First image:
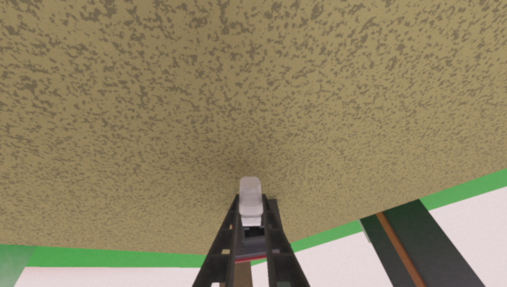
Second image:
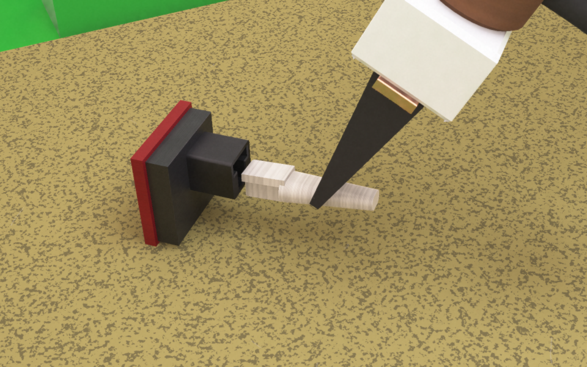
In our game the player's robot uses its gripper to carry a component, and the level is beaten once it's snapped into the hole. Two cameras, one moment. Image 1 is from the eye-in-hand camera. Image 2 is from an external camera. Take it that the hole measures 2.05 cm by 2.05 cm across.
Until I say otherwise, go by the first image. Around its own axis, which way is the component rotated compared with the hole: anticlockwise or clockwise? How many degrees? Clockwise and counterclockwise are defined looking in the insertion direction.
clockwise, 7 deg
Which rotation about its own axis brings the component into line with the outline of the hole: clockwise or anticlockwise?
anticlockwise
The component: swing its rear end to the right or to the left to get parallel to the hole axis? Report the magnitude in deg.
right, 1 deg
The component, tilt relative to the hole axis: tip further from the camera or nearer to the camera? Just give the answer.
further
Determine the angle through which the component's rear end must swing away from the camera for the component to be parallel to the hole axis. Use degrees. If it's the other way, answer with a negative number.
2
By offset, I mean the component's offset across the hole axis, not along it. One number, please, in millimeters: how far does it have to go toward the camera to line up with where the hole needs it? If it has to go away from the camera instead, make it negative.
+7.5 mm
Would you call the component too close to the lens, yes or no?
No
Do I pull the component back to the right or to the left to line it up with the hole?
right
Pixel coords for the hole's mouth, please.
(254, 225)
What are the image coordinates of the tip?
(251, 217)
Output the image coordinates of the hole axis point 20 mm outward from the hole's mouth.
(254, 218)
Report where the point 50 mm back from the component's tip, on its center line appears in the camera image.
(250, 198)
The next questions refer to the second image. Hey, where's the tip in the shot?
(247, 179)
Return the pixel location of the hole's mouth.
(241, 169)
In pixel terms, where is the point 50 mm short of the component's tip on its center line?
(327, 192)
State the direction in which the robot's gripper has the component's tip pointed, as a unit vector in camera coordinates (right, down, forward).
[-0.94, -0.15, 0.30]
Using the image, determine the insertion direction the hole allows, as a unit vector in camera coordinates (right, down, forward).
[-0.93, -0.20, 0.30]
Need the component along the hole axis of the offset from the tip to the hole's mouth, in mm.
2.6 mm
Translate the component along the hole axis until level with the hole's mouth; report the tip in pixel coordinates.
(243, 178)
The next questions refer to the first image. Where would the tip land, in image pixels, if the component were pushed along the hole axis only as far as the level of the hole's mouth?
(251, 217)
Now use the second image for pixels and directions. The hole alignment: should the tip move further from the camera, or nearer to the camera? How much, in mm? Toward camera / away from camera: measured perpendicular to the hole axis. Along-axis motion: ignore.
nearer, 6.4 mm
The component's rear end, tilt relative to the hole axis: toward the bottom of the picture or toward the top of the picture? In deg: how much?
up, 3 deg
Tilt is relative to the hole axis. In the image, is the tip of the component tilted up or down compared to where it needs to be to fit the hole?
down
